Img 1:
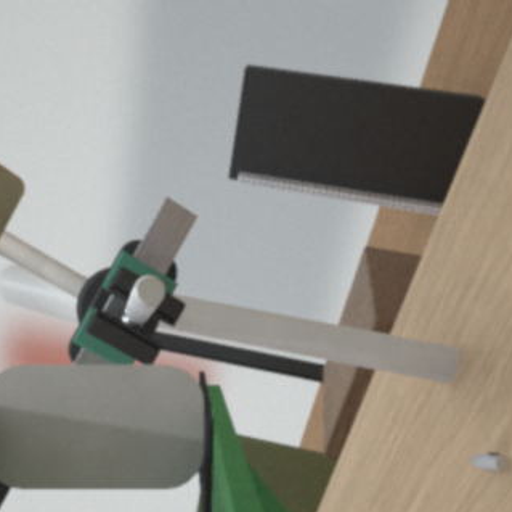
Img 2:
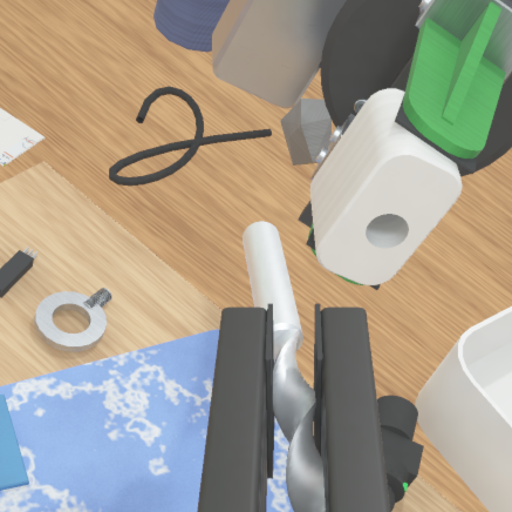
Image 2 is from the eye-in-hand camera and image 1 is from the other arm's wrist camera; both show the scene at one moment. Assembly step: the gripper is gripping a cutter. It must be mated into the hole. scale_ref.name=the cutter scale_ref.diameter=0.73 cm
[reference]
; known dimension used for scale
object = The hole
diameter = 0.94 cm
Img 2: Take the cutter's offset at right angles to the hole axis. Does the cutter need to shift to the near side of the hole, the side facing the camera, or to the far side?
far
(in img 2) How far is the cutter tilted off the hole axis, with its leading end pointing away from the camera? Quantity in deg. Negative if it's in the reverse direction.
6
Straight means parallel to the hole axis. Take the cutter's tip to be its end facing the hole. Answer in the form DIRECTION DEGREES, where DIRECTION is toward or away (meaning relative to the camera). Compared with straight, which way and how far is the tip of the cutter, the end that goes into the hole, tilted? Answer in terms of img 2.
away 6
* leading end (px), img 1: (149, 290)
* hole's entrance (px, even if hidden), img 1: (120, 419)
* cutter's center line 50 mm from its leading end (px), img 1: (134, 317)
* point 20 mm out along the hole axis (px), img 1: (128, 411)
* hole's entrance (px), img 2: (387, 231)
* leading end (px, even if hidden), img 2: (260, 235)
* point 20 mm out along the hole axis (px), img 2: (398, 292)
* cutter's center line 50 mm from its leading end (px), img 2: (295, 401)
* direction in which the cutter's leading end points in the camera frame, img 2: [-0.14, -0.61, 0.78]
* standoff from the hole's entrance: 12.3 mm
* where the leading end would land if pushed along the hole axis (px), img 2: (259, 199)
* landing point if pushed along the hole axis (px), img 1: (147, 281)
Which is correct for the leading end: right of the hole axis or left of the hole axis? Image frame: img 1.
right
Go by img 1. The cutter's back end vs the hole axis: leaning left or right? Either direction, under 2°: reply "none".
left
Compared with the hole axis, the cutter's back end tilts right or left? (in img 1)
left
